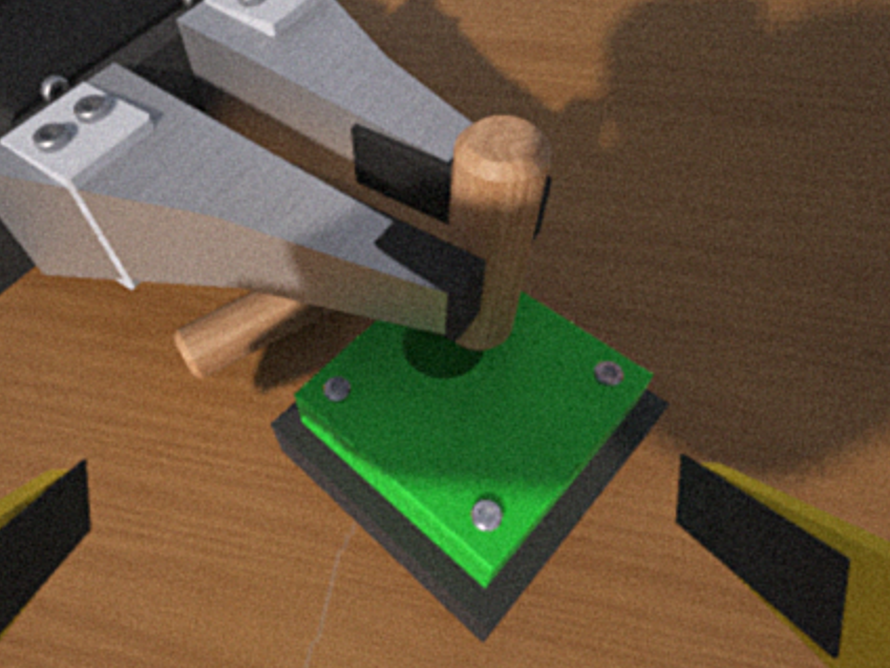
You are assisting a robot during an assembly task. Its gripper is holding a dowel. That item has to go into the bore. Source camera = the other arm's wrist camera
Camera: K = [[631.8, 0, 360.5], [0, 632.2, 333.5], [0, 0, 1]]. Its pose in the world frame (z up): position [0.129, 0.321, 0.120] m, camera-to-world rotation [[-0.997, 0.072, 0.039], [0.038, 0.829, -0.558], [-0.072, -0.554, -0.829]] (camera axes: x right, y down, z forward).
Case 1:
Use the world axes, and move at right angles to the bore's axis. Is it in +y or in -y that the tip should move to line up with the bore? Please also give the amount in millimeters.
+y, 2 mm
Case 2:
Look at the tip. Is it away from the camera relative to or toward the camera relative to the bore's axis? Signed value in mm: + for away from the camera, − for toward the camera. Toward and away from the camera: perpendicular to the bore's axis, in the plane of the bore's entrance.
4
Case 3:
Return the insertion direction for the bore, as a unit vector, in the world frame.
[0.00, 0.00, -1.00]
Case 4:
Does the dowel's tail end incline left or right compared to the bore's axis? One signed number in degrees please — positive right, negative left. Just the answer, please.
0
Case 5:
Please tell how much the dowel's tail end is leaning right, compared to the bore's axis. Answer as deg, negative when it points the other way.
0
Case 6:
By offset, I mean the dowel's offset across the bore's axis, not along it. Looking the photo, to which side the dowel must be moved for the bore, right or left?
Left
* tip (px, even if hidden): (477, 325)
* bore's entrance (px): (442, 343)
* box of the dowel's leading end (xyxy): [451, 305, 502, 346]
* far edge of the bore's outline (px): (446, 309)
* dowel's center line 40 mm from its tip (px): (502, 146)
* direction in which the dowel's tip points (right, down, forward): [0.07, 0.55, 0.83]
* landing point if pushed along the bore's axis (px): (476, 329)
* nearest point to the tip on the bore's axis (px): (442, 339)
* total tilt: 0°
